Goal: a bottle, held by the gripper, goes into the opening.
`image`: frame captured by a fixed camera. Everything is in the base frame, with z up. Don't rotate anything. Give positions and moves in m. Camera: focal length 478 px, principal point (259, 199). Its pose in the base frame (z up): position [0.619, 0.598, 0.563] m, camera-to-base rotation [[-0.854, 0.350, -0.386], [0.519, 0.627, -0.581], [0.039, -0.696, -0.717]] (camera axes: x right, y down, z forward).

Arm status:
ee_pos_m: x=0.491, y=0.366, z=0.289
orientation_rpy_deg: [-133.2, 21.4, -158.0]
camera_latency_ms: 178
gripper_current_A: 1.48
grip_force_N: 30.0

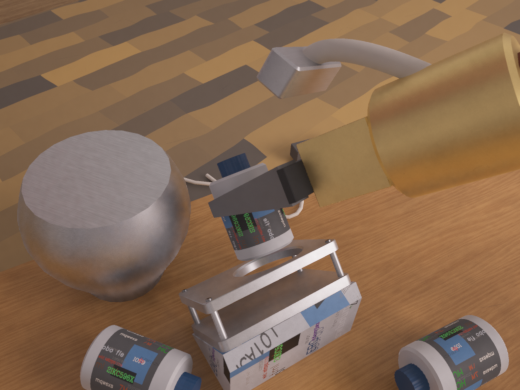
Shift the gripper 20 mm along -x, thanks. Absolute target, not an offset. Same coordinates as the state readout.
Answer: x=0.471, y=0.366, z=0.289

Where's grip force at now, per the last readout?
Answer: 30.0 N
